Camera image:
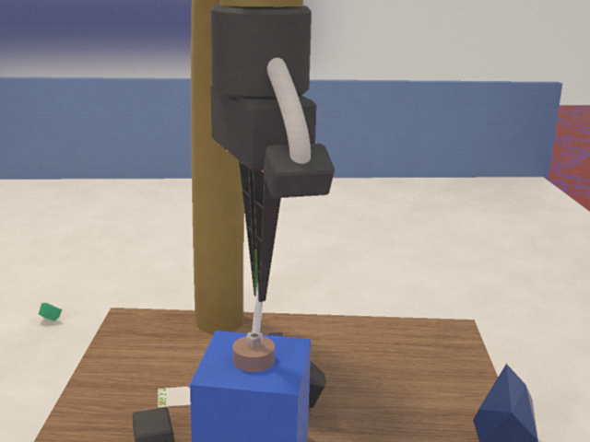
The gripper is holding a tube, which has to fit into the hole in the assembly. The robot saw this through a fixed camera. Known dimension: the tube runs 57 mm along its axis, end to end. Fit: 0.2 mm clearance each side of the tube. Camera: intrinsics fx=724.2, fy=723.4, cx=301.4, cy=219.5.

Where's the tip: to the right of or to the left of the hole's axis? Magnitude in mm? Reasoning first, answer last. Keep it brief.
Tip at (256, 330), hole at (254, 335)
Gap along the axis ≈ 3.9 mm
Pushed straight in, it lands at (256, 334)
Its miss has a component of 1.6 px to the right
Scale that way ≈ 1.16 px/mm
Offset = 1.6 / 1.16 = 1.4 mm
=> 1.4 mm right
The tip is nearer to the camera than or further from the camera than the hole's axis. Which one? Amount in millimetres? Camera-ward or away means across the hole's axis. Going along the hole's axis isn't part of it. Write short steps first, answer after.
Tip at (256, 330), hole at (254, 335)
Gap along the axis ≈ 3.9 mm
Pushed straight in, it lands at (256, 334)
Its miss has a component of 0.3 px further from the camera
Scale that way ≈ 0.58 px/mm
Offset = 0.3 / 0.58 = 0.5 mm
=> 0.5 mm further
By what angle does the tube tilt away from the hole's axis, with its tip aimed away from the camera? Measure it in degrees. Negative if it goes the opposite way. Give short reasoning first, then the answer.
If it were straight, the tube would be seen about 60° from end-on
It's seen about 66° from end-on
Its upper end leans 66 - 60 = 6° further from the camera, so its tip points nearer to the camera
=> -6
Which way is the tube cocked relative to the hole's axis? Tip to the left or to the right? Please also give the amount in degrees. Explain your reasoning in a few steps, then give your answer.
Tip at (256, 330)
20 mm back along its center line: (258, 309)
If it were straight, that would be at (256, 310)
The difference has a component of 2.3 px to the right
At about 1.17 px/mm, that's 2.3 / 1.17 = 2.0 mm
Its upper end leans asin(2.0 / 20) = 6° that way, so its tip points to the left
=> 6° left
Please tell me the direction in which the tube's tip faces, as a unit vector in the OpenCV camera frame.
[-0.12, 0.96, 0.27]
